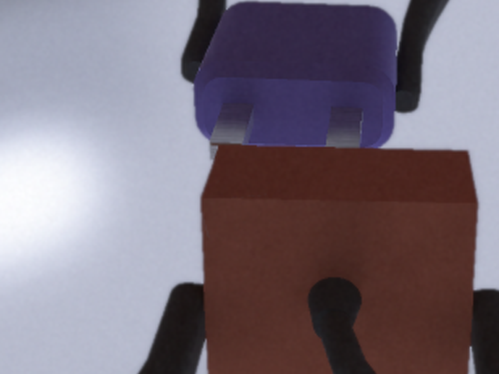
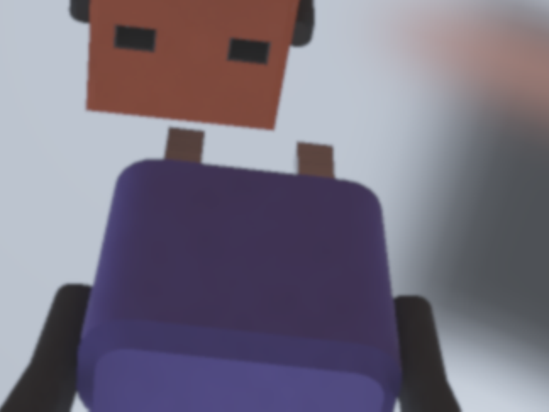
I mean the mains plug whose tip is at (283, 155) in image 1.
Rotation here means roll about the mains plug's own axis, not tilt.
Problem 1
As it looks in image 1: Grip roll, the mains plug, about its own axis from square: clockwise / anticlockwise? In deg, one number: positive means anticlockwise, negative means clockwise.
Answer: 6
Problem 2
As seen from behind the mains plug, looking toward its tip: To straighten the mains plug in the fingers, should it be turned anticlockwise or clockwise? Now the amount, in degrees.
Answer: 6° anticlockwise
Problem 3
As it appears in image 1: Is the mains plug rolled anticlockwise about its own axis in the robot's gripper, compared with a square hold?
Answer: yes
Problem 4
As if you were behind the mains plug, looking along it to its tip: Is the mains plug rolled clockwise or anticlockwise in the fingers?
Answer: clockwise
